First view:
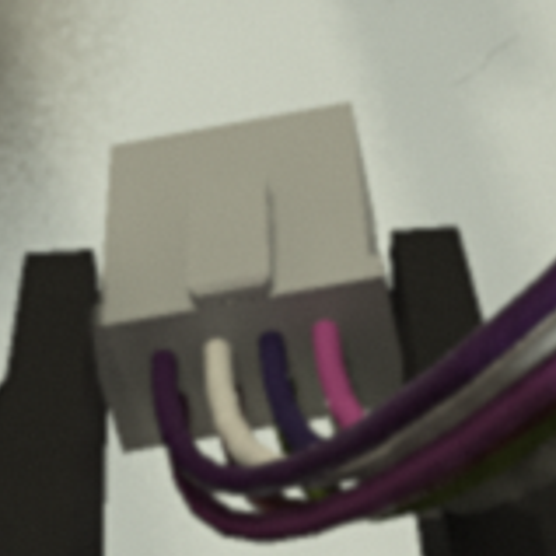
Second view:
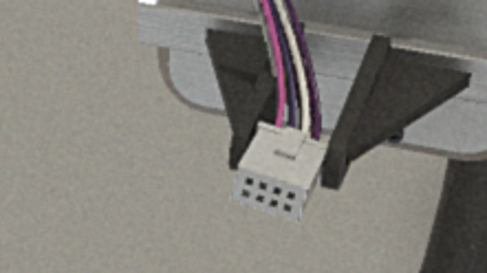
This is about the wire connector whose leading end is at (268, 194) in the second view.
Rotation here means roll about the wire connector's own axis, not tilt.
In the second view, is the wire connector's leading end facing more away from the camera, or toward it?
Toward
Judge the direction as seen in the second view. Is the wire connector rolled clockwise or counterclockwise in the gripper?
Clockwise
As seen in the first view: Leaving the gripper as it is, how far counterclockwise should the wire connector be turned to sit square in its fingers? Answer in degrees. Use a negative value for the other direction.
-9
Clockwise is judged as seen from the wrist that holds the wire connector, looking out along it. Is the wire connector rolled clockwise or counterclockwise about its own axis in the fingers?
Counterclockwise
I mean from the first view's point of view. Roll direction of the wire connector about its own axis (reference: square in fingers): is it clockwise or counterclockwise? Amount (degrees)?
Counterclockwise, 9 deg
